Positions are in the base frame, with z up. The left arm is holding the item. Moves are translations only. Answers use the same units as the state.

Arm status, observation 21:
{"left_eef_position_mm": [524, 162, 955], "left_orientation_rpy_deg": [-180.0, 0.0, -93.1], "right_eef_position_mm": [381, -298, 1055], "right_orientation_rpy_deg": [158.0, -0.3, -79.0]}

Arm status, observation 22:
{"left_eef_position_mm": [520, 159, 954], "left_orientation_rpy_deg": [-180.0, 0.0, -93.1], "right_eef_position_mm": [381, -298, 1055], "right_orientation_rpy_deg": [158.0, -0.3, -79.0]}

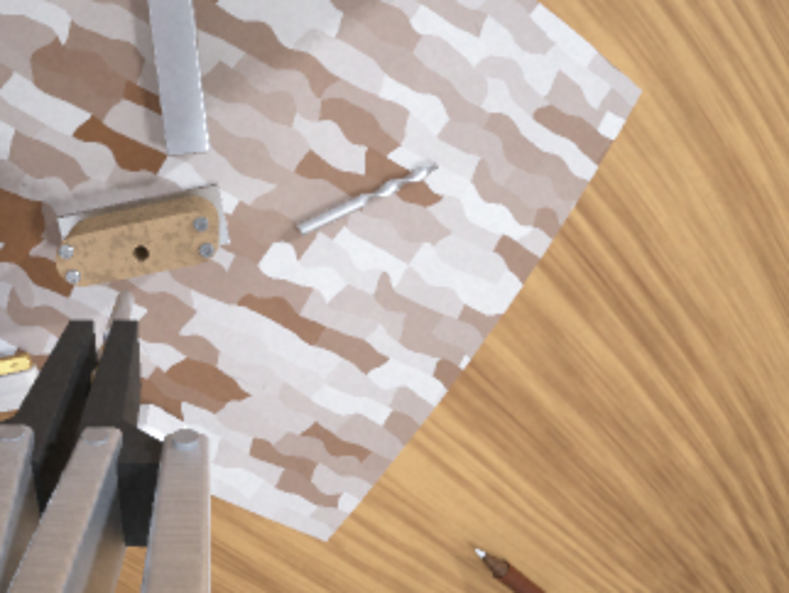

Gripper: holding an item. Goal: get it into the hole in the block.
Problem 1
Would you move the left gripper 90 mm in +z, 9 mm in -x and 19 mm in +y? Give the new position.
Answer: [511, 178, 1044]
